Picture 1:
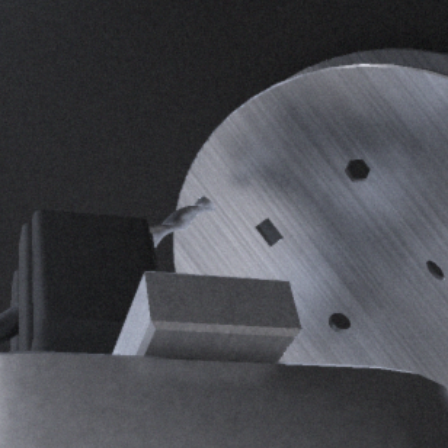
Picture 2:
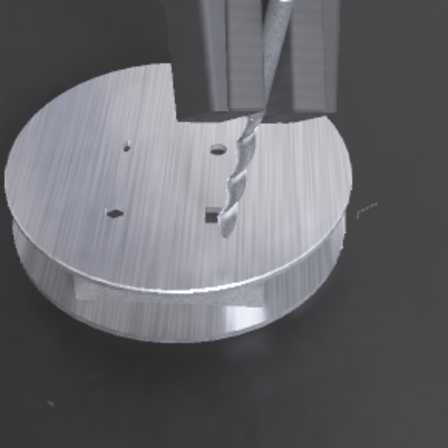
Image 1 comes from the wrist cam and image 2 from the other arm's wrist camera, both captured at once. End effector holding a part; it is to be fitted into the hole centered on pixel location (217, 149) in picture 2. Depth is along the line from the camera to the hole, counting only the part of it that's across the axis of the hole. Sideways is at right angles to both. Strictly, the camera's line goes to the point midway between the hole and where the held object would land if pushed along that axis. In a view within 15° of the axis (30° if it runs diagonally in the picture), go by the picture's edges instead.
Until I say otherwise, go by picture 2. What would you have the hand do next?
Tilt the part's tail end 8° left and 3° away from the camera, pivoting on its leading end. Move the part 2 mm left and 38 mm away from the camera. Then push it straight in.
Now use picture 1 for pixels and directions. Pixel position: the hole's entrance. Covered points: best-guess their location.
[339, 323]
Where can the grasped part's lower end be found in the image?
[208, 203]
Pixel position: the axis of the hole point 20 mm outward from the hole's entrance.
[307, 367]
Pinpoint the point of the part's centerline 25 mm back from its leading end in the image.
[133, 248]
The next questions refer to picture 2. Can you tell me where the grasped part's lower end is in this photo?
[223, 231]
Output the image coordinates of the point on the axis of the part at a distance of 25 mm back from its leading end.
[243, 152]
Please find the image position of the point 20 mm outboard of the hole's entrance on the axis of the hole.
[218, 87]
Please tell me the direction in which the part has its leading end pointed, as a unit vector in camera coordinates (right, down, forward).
[-0.14, 0.71, 0.68]
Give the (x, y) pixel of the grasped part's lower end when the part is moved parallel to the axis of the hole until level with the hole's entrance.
[223, 254]
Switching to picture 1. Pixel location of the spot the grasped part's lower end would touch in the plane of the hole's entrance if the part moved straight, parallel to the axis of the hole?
[223, 192]
